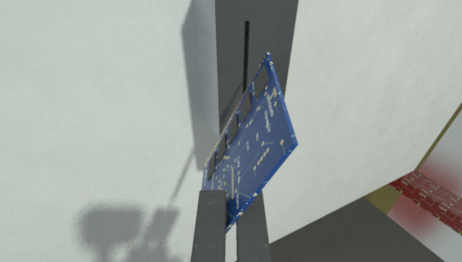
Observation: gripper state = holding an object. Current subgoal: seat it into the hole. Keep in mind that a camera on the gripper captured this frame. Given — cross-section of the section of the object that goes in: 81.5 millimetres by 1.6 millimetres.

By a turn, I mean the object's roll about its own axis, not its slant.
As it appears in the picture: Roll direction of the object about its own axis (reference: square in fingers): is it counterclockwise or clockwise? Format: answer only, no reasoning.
Clockwise

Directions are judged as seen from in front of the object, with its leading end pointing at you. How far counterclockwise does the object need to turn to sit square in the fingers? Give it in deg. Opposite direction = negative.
-24

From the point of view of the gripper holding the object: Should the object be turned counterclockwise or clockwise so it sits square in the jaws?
Counterclockwise

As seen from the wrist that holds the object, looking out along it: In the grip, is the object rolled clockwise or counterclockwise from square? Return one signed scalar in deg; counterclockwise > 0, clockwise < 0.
-24
